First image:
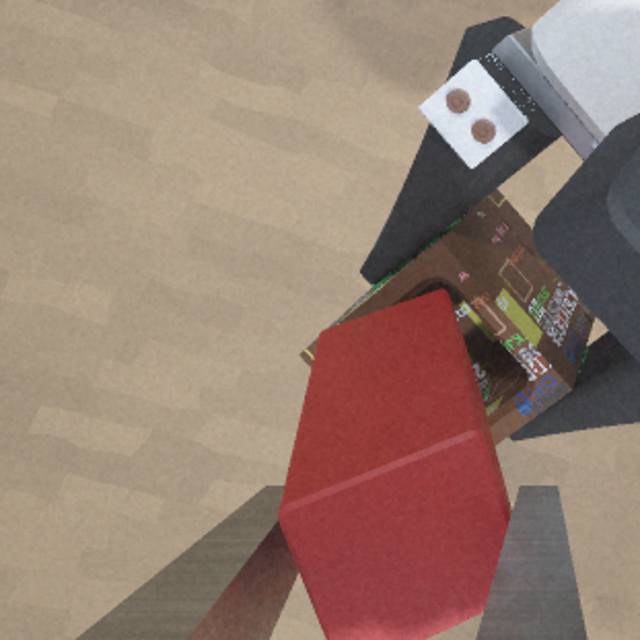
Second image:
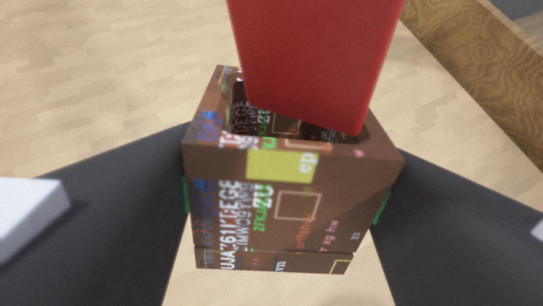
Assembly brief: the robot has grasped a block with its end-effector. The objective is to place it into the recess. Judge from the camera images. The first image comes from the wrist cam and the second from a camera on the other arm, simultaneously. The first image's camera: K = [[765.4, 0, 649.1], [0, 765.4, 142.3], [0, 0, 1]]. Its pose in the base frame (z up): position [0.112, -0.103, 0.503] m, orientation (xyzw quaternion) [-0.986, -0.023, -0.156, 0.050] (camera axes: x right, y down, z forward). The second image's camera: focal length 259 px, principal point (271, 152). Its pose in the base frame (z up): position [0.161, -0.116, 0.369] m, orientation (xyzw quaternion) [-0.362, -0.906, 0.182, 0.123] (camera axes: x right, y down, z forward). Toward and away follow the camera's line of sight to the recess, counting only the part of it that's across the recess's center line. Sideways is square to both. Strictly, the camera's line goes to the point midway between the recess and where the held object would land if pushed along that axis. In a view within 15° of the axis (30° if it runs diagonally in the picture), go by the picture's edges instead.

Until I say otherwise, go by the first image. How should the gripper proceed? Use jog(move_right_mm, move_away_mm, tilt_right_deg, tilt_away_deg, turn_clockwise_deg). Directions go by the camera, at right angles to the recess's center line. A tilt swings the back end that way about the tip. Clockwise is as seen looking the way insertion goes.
jog(7.0, 0.9, -16, 17, -25)
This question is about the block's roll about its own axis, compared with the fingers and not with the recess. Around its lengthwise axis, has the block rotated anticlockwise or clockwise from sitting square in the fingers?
anticlockwise
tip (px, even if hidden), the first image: (402, 364)
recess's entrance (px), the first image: (434, 372)
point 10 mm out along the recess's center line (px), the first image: (419, 394)
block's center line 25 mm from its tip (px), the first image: (405, 415)
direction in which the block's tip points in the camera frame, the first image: [-0.32, -0.13, 0.94]
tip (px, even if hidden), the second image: (318, 82)
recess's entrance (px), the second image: (289, 101)
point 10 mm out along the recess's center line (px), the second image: (295, 65)
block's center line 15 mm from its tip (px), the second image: (322, 30)
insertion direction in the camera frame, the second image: [-0.11, 0.79, 0.60]
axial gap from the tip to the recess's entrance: 5.8 mm
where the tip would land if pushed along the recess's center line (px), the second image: (313, 102)
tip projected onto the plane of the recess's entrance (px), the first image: (412, 352)
